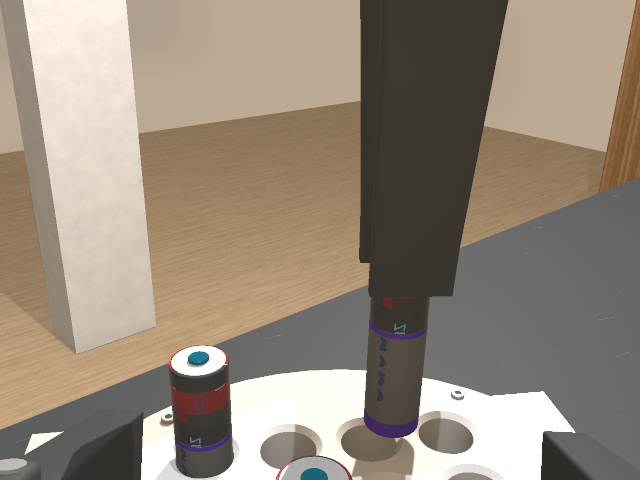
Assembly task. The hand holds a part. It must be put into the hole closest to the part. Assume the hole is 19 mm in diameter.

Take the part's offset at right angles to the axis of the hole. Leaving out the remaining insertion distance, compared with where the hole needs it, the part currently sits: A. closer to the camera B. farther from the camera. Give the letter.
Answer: B
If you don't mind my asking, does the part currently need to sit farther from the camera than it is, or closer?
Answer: closer
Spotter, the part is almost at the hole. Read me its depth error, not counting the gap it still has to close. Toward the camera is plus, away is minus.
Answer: -1.5 mm
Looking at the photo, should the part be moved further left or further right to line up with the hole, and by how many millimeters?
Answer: Further left, 6.9 mm
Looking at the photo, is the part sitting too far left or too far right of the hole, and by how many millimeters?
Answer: Too far right, 6.9 mm
